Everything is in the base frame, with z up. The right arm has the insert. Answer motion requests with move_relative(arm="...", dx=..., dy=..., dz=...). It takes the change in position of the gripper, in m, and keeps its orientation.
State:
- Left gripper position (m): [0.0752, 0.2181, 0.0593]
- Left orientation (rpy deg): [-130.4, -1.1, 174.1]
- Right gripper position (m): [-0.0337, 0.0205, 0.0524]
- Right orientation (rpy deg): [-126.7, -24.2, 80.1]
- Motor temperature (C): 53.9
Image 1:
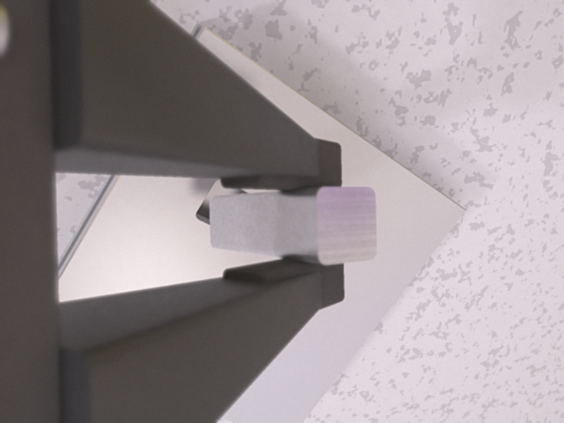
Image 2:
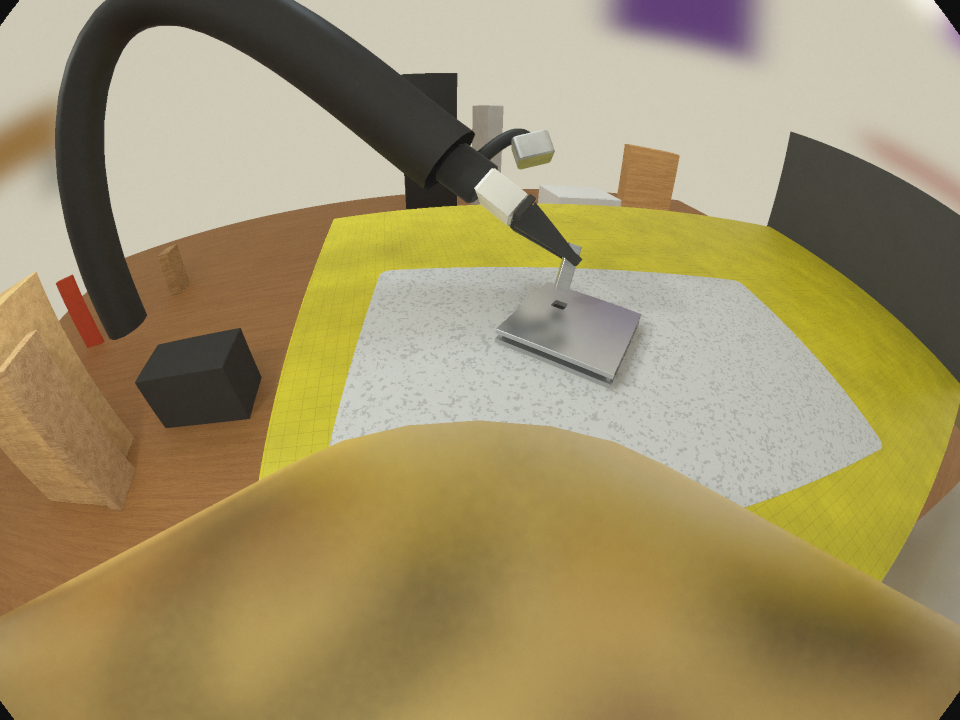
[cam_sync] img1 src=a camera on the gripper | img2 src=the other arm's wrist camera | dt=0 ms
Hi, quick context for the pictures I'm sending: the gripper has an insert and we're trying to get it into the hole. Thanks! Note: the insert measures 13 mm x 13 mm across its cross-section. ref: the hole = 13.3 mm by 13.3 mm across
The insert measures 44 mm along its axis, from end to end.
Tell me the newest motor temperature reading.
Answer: 53.9 C
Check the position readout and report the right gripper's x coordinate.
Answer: -0.0337 m
